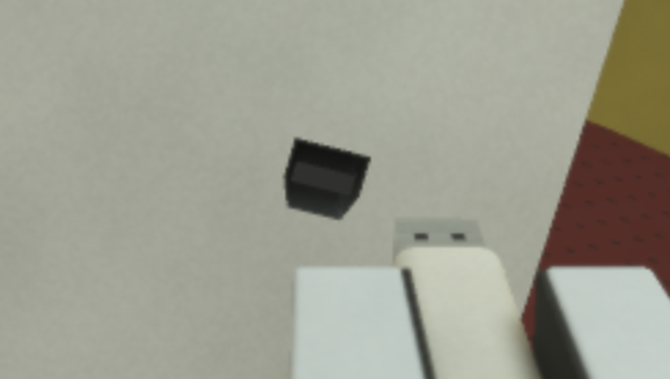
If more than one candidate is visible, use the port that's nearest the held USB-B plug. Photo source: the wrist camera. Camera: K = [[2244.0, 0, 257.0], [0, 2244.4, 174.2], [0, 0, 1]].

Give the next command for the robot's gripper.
Twist the held USB-B plug 14.6° clockwise, as seen from its back end. Shift the held USB-B plug 9.4 mm left and 4.3 mm to the near side. Then guide it straight in.
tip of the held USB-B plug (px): x=433, y=253
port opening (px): x=323, y=180
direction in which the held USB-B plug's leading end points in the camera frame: [-0.01, -0.29, 0.96]
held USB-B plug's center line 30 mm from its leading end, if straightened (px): x=464, y=370
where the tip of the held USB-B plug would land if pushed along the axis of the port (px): x=419, y=201
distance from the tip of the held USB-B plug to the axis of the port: 10.3 mm
